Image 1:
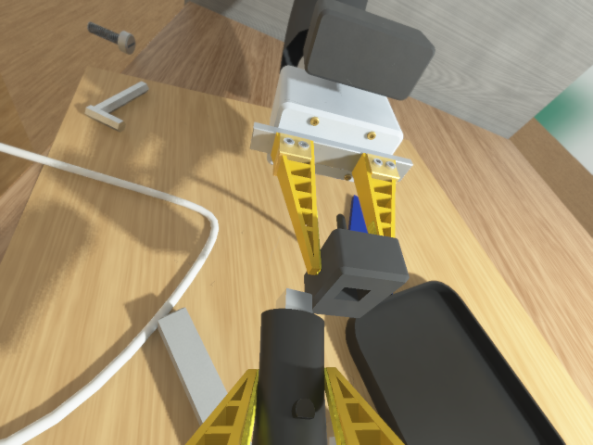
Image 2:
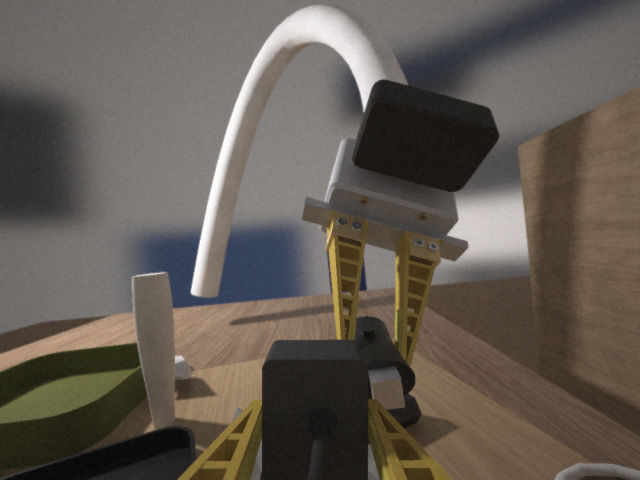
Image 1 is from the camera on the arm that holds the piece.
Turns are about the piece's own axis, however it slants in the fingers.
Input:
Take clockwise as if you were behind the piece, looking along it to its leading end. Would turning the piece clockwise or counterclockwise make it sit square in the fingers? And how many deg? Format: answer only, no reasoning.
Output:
23.5 degrees counterclockwise

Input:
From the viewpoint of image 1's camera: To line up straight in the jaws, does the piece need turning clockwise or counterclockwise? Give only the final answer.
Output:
Counterclockwise
